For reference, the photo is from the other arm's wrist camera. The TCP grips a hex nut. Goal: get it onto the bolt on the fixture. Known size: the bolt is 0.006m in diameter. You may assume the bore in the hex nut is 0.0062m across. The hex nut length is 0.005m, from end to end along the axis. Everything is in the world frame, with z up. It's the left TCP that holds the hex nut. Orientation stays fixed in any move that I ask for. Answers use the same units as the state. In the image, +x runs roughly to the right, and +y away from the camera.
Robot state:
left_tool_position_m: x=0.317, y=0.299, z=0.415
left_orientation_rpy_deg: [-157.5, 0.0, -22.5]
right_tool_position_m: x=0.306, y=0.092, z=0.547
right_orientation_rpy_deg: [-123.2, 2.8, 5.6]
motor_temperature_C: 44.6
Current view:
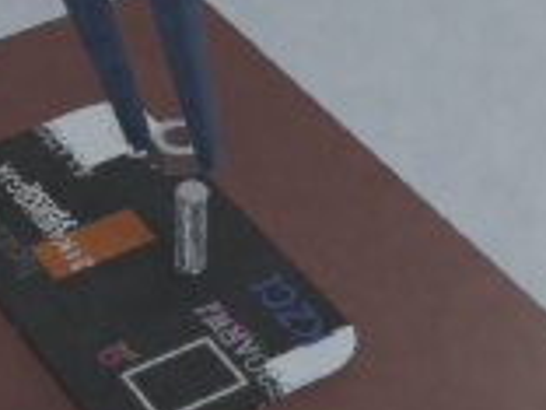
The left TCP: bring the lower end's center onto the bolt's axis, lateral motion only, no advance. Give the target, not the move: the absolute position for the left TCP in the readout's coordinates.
x=0.319, y=0.304, z=0.415
